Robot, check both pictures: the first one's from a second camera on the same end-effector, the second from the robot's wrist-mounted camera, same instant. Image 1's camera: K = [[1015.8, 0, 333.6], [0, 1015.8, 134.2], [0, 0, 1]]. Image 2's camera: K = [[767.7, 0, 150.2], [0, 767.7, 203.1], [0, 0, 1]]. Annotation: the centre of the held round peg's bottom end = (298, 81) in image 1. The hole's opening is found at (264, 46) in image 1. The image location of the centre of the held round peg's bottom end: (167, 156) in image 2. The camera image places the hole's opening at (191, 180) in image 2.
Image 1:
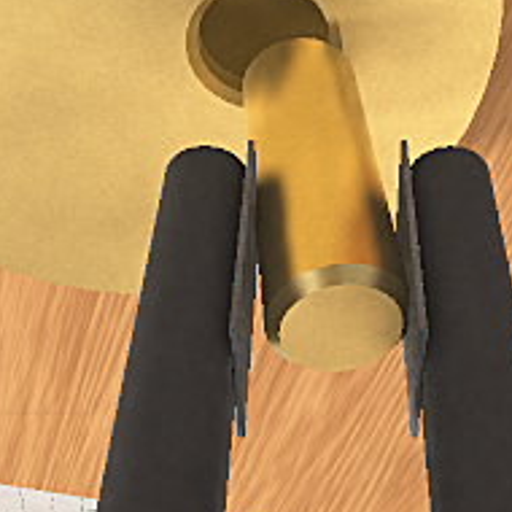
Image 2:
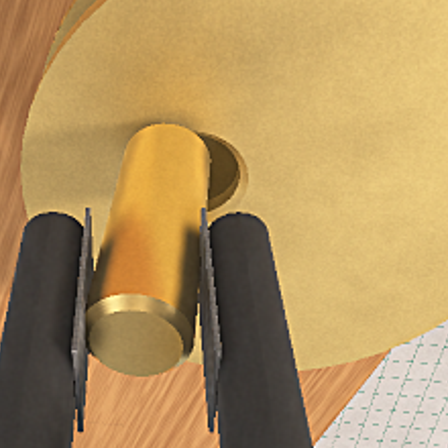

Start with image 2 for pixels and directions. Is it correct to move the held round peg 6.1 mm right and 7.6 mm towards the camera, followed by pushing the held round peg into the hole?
No. That move goes the wrong way. Tilt the held round peg's back end 4.2° right, pivoting on its tip. Shift the held round peg 6.1 mm right and 7.6 mm away from the camera. Then guide it straight in.
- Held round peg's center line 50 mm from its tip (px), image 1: (329, 262)
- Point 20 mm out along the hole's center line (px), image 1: (263, 107)
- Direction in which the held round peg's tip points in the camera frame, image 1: [-0.12, -0.59, 0.80]
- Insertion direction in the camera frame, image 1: [-0.05, -0.59, 0.80]
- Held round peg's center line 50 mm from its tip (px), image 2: (144, 293)
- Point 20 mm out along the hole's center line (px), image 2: (192, 228)
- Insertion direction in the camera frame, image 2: [0.04, -0.59, 0.80]
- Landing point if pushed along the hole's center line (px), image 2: (167, 155)
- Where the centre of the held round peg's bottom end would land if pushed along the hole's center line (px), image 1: (298, 79)

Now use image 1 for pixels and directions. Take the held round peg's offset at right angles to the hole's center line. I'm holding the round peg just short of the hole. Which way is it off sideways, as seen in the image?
Right.
